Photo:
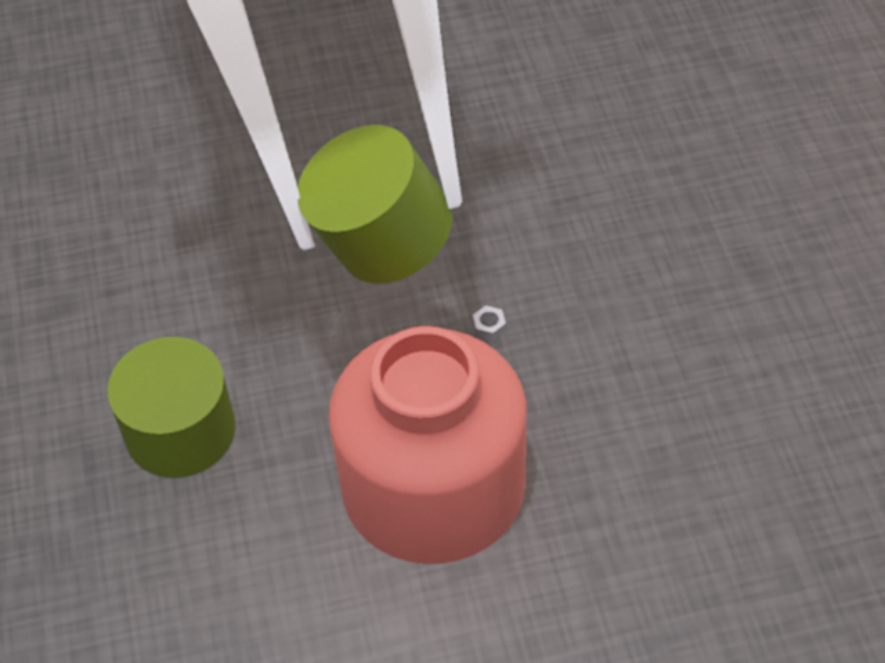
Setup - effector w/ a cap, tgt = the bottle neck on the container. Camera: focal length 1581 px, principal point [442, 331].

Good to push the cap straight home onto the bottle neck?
Not yet. Swing the cap's tail end 22° to the right, pivoting on its bottom. Move the cap 5 mm to the right and 38 mm nearer to the camera. Then slide it straight on.

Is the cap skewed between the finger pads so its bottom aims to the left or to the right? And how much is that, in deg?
right, 15°

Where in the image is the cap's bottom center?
[395, 232]

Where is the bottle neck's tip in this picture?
[424, 369]

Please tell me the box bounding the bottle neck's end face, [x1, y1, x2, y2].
[372, 327, 476, 414]

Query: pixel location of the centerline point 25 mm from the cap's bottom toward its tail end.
[357, 181]

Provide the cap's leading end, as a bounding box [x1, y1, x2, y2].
[340, 181, 452, 284]

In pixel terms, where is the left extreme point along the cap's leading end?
[340, 251]

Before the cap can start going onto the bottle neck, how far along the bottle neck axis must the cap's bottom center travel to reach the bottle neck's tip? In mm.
14 mm

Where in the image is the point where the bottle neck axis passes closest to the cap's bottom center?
[422, 340]

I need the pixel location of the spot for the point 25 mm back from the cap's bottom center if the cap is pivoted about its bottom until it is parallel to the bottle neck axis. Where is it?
[390, 174]

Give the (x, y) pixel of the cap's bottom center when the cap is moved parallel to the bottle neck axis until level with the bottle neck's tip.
[398, 262]
